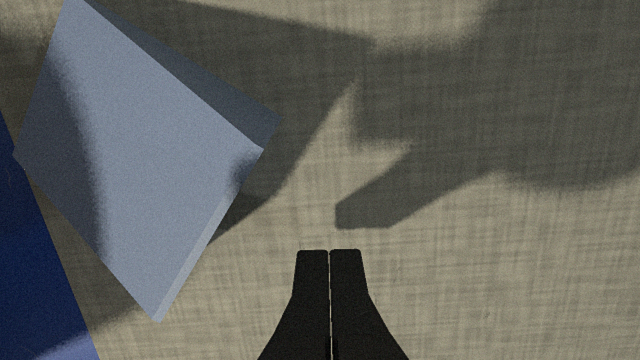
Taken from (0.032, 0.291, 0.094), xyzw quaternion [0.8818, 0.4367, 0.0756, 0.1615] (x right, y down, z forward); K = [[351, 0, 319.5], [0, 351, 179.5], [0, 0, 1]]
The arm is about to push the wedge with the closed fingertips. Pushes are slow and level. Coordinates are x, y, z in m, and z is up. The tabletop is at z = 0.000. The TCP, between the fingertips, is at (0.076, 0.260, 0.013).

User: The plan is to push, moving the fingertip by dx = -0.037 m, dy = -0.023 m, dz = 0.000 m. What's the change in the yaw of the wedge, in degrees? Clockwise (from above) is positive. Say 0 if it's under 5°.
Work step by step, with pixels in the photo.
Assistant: The push goes from (329, 262) to (170, 208).
In the photo, it goes mostly left.
The center of mass is at (158, 162). Projected to the push's height, it's at (154, 164).
The push's line passes below the center of mass.
Pushing left, below the center of mass, turns it clockwise.
Answer: 25
